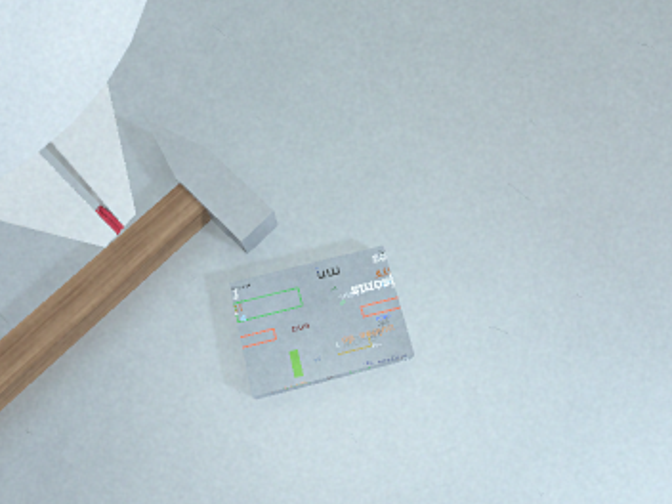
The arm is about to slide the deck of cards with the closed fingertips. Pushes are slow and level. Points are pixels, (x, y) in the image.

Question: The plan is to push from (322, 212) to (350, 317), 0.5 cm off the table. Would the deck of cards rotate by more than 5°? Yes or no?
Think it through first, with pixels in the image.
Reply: In the image, it goes mostly down.
The center of mass is at (320, 321).
The push's line passes right of the center of mass.
Pushing down, right of the center of mass, turns it clockwise.
Answer: Yes
